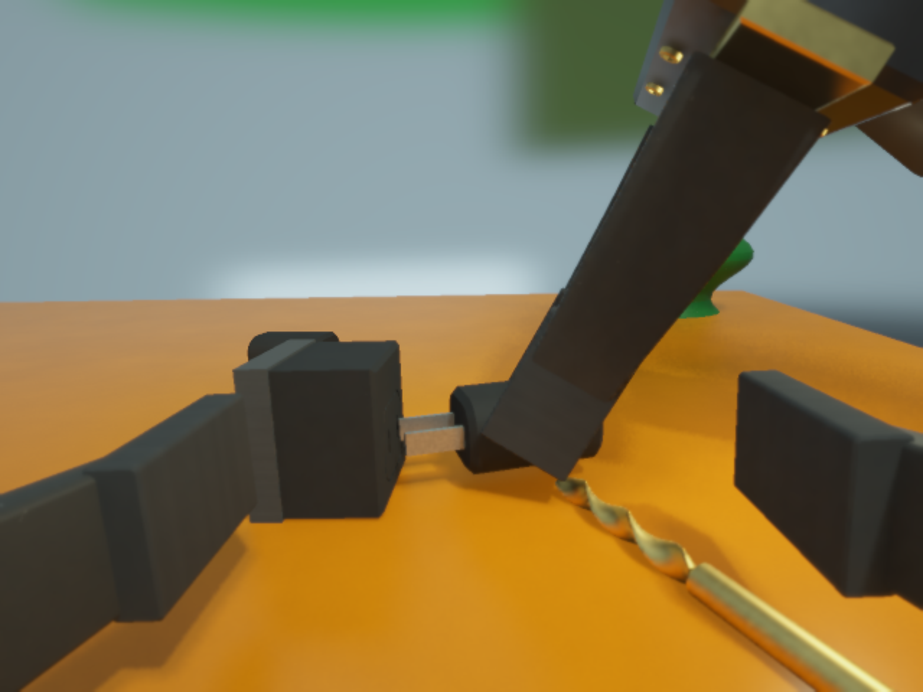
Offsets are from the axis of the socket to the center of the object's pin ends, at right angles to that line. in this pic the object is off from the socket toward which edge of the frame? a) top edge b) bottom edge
b
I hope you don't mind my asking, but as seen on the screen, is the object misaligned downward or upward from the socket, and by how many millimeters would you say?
Downward, 1 mm
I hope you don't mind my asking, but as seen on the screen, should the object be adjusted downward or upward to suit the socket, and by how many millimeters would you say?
Upward, 1 mm
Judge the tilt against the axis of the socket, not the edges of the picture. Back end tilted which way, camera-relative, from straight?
Away from the camera.
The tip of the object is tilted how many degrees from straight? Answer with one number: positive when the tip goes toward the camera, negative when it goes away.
+15.9°
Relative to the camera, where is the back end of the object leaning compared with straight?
Away from the camera
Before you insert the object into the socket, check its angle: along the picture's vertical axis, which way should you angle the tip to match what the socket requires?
Up
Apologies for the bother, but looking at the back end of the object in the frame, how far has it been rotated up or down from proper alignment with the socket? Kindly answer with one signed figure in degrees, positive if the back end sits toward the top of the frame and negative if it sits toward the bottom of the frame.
+6.3°
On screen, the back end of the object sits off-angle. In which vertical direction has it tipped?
Up
